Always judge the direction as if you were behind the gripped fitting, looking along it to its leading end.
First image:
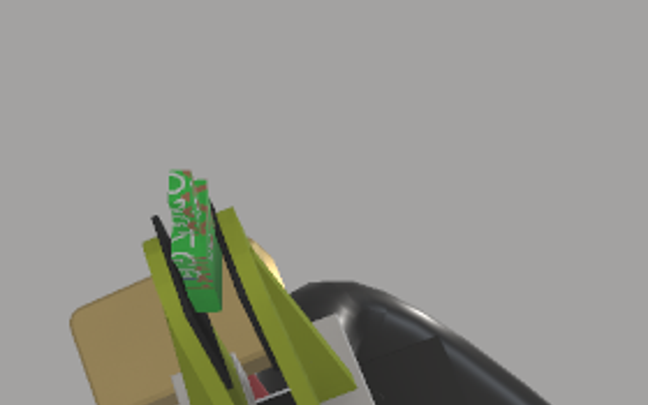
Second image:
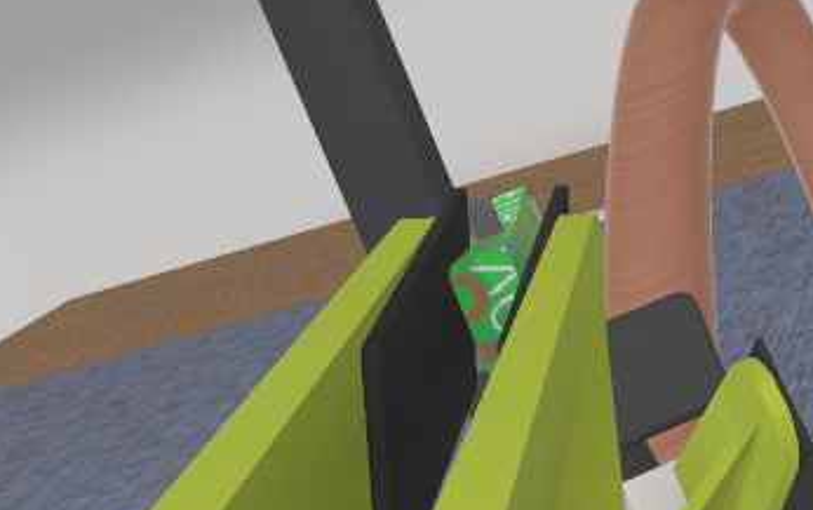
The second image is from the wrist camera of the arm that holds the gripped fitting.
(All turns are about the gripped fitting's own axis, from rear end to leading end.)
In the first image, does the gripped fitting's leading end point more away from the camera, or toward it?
Toward
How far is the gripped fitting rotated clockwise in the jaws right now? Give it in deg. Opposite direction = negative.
-19
